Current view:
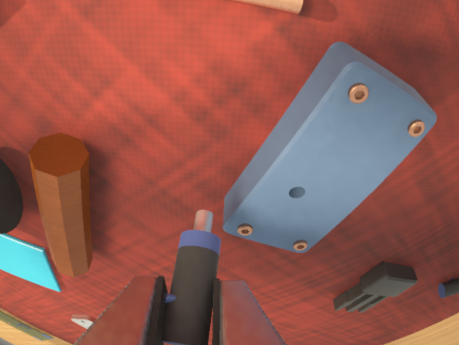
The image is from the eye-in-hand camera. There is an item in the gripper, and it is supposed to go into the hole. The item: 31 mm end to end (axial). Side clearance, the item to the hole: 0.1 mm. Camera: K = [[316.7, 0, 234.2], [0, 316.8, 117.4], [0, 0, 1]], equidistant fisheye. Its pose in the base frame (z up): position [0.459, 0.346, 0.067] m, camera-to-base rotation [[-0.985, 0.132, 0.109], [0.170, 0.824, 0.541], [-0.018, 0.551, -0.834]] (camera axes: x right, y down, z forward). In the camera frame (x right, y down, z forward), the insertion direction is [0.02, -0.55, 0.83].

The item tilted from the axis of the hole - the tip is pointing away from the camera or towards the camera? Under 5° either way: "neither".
Towards

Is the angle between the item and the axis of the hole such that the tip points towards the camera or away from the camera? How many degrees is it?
Towards, 11°

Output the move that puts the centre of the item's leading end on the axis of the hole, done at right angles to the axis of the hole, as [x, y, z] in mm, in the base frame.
[-22.6, 3.4, 0.0]

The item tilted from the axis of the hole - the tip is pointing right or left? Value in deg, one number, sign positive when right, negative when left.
5

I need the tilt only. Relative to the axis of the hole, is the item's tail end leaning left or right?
Left

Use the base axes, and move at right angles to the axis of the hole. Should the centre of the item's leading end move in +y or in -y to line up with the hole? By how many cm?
+y, 0.34 cm

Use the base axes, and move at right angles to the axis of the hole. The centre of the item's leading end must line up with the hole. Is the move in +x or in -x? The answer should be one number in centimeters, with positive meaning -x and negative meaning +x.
2.26

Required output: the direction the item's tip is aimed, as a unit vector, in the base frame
[-0.10, -0.17, -0.98]

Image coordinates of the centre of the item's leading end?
(204, 213)

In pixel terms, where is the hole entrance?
(297, 192)

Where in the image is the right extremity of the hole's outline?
(305, 192)

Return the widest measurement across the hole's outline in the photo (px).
17 px

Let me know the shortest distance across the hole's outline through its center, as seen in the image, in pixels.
11 px

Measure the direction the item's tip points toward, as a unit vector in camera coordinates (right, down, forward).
[0.09, -0.70, 0.71]

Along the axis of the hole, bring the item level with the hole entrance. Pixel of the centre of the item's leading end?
(207, 193)

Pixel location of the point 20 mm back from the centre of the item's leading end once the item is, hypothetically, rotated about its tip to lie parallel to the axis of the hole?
(197, 288)
